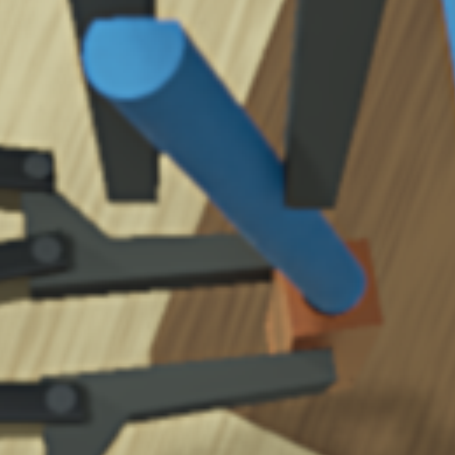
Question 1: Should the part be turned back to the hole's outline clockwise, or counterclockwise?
counterclockwise
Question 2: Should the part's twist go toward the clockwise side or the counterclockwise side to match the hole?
counterclockwise
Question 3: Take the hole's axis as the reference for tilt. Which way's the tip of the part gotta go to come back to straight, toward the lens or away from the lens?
Toward
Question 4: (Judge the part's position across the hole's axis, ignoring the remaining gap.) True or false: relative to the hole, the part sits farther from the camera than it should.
False
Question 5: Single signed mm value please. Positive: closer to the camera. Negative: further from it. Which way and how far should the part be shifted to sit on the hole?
-2.4
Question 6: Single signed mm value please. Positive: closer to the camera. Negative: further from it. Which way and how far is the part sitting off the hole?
2.4
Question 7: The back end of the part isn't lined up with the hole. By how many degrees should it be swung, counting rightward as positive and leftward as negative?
+16°
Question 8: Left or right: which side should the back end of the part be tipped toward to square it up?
Right
